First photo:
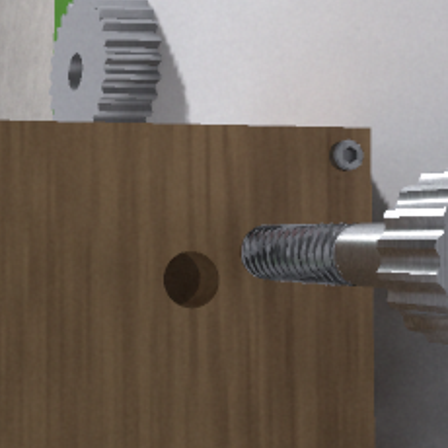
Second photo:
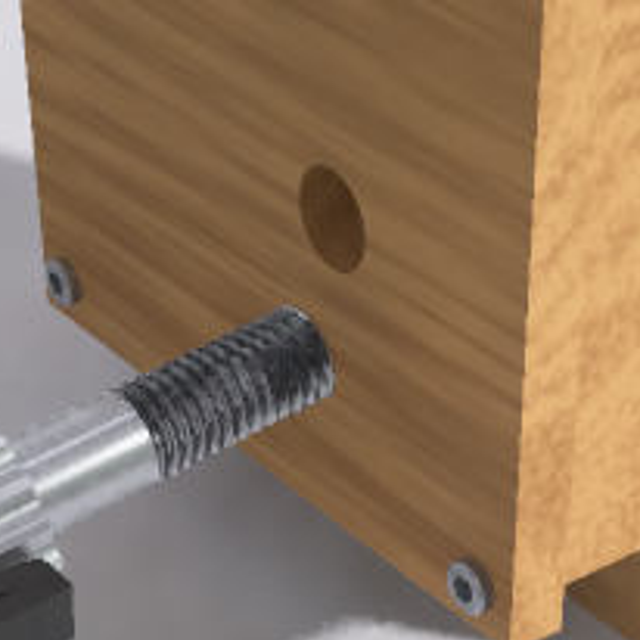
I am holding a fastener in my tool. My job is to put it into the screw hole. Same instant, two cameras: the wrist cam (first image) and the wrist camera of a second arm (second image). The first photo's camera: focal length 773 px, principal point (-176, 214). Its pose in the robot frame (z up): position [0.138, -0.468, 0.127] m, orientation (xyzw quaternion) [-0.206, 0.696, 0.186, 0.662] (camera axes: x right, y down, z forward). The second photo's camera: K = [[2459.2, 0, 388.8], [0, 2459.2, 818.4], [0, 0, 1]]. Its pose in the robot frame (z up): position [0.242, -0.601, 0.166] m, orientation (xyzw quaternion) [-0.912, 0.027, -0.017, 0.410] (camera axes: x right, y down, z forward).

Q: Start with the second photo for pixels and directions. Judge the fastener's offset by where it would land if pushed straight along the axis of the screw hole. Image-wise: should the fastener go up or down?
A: Up
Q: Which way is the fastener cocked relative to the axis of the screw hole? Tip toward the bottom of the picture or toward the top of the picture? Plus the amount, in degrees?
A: Up, 5 degrees
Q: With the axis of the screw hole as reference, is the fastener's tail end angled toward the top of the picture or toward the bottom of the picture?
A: Down
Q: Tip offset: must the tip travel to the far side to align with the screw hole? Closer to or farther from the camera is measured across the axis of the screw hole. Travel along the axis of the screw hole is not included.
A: No
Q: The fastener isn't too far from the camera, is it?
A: Yes, it is.
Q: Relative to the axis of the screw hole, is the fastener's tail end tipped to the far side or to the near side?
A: Far side
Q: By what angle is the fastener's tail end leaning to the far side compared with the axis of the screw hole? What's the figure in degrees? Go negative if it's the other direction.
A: 3
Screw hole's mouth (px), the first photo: (191, 279)
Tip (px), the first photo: (263, 252)
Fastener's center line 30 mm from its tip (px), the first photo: (415, 256)
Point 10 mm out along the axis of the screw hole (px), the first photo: (221, 282)
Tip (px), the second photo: (308, 350)
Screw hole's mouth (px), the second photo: (331, 219)
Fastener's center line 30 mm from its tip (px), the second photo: (48, 478)
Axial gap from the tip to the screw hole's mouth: 7 mm
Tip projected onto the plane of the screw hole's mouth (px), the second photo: (364, 328)
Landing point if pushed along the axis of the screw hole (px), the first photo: (240, 251)
